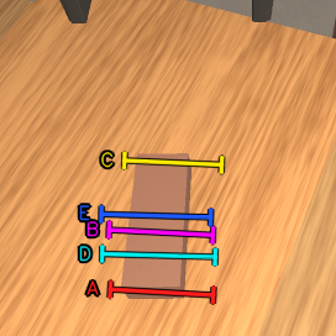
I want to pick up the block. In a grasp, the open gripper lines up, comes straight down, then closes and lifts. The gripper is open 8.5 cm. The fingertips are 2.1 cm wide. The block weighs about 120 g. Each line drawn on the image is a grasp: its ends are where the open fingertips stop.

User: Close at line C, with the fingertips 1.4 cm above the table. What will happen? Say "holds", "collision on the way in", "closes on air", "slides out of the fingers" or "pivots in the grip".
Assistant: holds
